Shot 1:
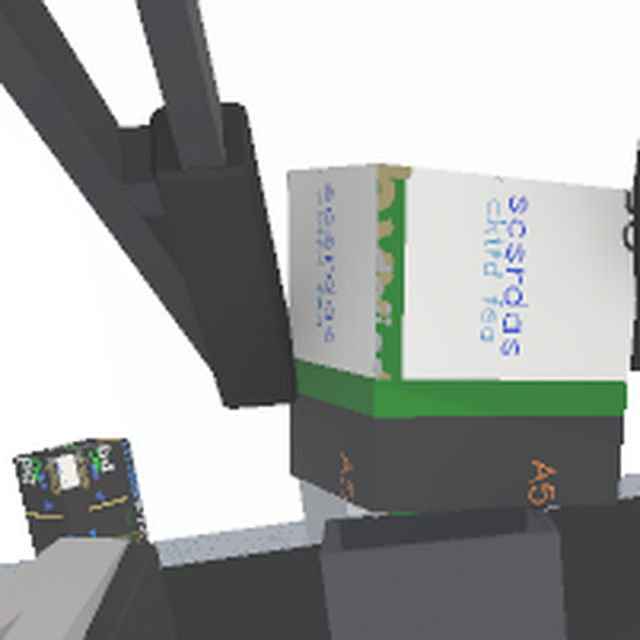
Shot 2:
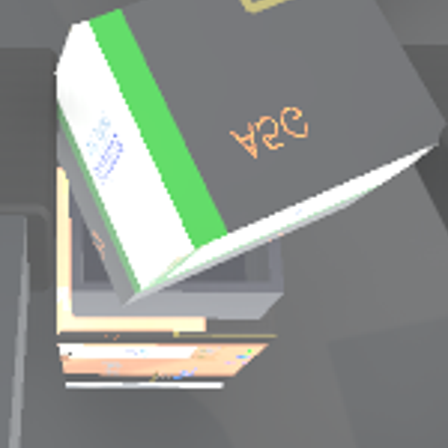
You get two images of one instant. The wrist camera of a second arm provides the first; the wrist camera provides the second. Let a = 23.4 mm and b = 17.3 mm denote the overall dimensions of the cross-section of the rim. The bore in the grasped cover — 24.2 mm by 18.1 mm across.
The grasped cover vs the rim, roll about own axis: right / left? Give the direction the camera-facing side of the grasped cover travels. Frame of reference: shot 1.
right
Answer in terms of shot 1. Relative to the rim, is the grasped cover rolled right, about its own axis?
yes
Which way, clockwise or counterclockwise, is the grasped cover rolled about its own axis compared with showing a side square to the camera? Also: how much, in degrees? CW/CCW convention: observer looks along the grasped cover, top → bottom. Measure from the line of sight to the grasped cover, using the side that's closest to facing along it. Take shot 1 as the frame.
28° counterclockwise
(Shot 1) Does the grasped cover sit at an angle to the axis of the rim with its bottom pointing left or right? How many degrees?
8° left
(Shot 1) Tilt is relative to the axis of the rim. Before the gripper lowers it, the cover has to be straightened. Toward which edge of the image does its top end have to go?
Left
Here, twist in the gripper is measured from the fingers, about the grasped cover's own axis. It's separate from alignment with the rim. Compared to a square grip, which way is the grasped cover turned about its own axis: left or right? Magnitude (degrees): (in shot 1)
24° right
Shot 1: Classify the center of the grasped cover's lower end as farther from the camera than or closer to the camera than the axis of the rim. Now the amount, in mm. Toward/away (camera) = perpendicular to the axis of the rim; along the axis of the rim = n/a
5.0 mm farther
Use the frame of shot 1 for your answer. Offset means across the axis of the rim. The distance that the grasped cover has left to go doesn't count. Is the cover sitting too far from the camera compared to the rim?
Yes
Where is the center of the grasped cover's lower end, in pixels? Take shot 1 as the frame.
[451, 491]
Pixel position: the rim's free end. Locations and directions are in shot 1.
[436, 525]
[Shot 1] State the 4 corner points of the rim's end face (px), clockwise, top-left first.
[325, 519], [536, 498], [559, 531], [319, 555]
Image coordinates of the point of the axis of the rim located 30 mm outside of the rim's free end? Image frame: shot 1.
[403, 207]
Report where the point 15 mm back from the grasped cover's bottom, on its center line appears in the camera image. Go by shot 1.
[457, 342]
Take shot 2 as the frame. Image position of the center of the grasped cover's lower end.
[191, 162]
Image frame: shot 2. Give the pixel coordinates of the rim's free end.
[172, 211]
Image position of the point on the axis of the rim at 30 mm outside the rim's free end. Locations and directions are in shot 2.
[193, 141]
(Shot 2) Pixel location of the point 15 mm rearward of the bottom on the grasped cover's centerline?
[222, 126]
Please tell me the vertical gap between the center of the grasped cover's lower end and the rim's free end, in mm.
2.4
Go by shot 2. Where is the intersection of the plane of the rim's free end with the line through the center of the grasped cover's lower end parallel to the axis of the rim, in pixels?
[189, 167]
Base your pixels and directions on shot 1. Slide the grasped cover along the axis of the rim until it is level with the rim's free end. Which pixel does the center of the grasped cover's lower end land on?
[453, 513]
